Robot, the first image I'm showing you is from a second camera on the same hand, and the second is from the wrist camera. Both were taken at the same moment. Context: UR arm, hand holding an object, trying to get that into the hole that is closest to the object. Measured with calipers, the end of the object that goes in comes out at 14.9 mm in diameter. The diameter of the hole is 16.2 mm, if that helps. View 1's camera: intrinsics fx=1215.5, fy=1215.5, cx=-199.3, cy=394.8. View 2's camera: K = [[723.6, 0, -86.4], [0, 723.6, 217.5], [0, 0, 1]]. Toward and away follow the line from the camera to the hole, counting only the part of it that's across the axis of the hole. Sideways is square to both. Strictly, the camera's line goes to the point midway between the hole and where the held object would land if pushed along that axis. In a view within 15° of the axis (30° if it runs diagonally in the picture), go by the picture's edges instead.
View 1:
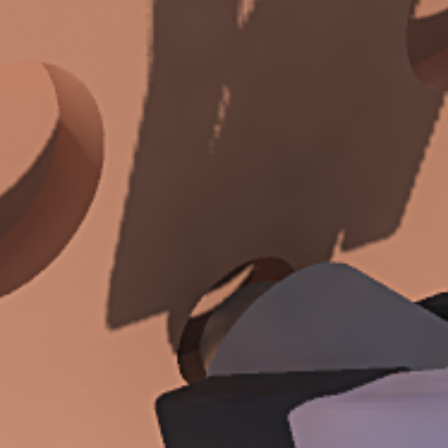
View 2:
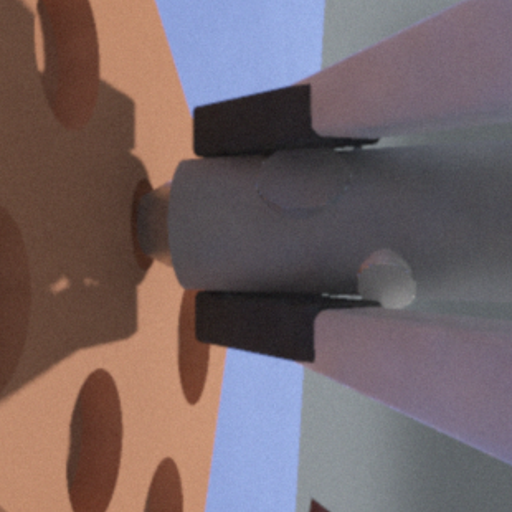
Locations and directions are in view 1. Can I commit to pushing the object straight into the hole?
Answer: Yes. It's lined up and straight, so guide it straight in.
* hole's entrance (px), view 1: (238, 325)
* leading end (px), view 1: (239, 326)
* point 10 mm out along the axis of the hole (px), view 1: (308, 373)
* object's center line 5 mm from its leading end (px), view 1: (273, 349)
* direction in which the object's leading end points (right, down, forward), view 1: [-0.44, -0.53, 0.72]
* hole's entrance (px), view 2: (145, 224)
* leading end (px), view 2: (146, 224)
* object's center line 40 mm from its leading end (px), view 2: (424, 221)
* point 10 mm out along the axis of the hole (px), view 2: (205, 224)
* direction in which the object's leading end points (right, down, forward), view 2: [-0.82, 0.02, 0.57]
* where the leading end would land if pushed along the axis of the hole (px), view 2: (145, 224)
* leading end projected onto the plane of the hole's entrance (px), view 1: (238, 325)
